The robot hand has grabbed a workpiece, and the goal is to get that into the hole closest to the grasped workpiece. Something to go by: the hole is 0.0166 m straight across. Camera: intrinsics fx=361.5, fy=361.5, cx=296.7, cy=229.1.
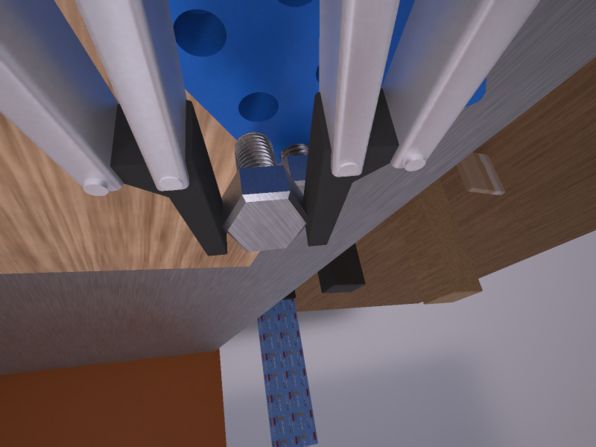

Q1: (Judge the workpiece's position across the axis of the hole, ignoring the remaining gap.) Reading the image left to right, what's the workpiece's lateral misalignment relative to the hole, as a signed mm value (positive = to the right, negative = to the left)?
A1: -4.6 mm
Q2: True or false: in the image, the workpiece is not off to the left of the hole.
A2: False
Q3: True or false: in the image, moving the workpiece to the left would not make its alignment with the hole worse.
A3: False
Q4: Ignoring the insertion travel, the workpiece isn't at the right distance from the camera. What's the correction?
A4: Bring it closer to the camera.
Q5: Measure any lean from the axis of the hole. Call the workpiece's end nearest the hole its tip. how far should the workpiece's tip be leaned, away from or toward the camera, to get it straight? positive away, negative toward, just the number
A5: -20.5°
